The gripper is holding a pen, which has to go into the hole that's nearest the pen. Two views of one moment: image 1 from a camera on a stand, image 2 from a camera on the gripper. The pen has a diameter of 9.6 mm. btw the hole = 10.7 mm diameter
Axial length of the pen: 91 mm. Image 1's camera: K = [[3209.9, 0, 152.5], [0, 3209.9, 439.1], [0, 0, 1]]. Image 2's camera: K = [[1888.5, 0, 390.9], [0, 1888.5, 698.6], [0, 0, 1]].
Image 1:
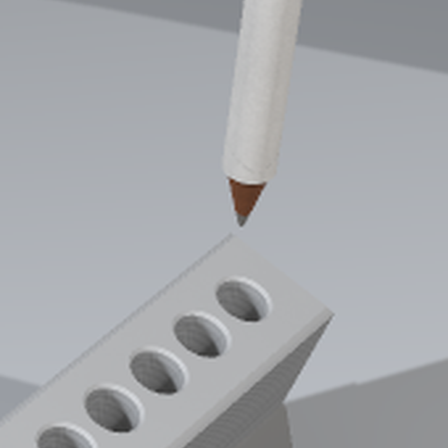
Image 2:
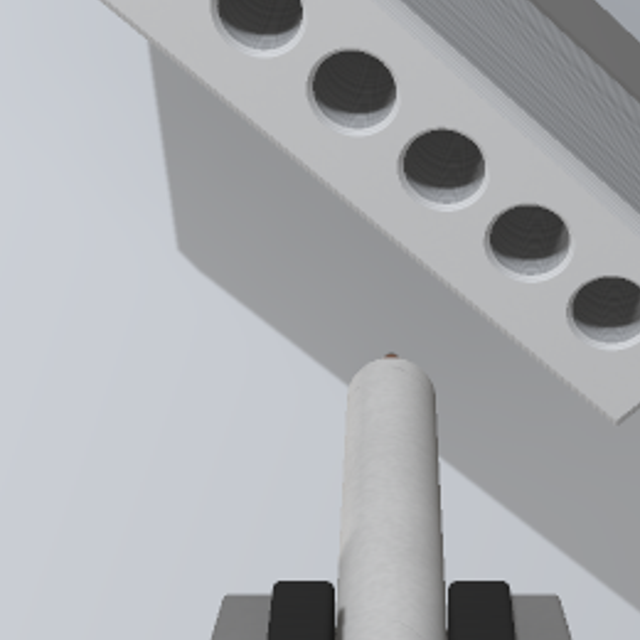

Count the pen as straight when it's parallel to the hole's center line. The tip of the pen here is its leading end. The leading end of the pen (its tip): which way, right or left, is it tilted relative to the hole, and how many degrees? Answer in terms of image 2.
Left, 4°
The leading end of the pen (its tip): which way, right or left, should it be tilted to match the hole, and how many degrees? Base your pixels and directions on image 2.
Right, 4°
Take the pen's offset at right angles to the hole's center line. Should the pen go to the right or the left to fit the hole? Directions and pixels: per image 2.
It should go to the right.
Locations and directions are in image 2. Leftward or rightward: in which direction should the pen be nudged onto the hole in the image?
Rightward
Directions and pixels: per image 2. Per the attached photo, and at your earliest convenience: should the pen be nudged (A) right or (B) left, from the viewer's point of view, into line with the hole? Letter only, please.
A
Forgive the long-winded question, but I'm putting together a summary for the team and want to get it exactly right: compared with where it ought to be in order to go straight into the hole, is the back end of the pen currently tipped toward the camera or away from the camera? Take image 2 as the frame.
Toward
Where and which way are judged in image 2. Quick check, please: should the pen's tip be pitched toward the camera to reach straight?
Yes
